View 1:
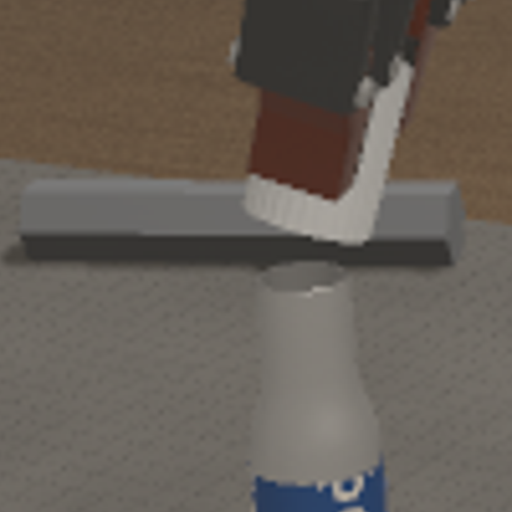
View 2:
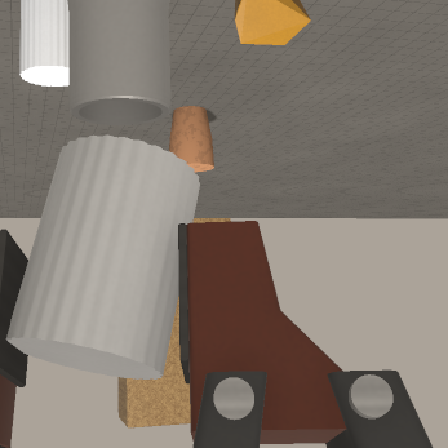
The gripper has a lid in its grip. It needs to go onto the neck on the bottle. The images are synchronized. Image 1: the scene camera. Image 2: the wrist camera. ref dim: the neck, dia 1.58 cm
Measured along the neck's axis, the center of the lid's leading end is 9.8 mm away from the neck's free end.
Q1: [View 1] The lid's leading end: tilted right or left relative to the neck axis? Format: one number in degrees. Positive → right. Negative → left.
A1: -19
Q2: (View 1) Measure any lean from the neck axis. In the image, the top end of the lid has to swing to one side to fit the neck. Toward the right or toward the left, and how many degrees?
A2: Toward the left, 19°
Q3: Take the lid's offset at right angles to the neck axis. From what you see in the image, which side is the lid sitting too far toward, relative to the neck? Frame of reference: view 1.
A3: The right
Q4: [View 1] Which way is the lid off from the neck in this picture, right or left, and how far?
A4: Right, 1.5 mm
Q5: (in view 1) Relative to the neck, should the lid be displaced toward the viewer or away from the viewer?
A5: Away from the viewer
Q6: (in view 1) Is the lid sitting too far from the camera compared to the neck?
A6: No
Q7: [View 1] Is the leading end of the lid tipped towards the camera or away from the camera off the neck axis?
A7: towards
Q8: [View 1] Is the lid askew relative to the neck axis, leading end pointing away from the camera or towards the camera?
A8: towards
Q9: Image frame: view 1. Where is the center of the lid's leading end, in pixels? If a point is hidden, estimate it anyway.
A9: (306, 221)
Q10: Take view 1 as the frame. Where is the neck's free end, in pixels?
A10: (301, 276)
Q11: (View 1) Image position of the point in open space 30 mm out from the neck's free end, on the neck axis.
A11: (287, 98)
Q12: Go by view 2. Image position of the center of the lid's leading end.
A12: (129, 172)
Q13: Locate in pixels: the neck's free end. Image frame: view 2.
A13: (120, 112)
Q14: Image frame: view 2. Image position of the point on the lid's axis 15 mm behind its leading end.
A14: (107, 265)
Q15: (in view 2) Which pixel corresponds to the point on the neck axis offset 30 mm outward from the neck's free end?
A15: (123, 307)
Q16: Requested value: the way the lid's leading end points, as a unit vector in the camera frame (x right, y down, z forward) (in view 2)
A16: [0.19, -0.90, 0.39]
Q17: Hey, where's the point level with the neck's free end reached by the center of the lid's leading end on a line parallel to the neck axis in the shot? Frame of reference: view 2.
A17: (128, 108)
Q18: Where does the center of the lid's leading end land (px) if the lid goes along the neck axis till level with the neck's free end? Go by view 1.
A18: (310, 280)
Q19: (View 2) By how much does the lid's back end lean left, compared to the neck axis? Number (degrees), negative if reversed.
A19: 13
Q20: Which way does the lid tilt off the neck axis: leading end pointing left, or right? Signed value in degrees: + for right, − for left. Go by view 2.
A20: 13
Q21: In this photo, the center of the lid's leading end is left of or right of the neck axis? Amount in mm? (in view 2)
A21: 1.3 mm right
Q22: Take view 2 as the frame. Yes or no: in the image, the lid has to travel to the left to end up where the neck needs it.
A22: Yes
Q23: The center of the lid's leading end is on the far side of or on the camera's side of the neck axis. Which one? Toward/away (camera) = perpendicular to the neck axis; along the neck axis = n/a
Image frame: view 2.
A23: camera's side
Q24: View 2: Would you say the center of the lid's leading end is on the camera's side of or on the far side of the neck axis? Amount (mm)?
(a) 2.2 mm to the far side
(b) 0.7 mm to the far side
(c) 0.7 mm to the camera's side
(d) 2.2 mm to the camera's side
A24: d
